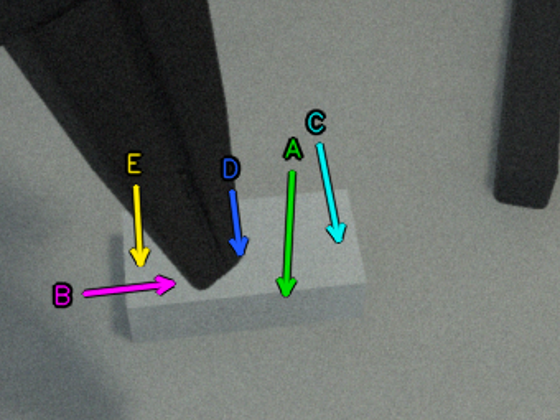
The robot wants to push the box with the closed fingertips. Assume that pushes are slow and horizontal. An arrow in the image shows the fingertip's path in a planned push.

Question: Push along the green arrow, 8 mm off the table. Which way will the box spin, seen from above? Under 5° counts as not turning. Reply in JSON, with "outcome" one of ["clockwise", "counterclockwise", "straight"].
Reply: {"outcome": "clockwise"}
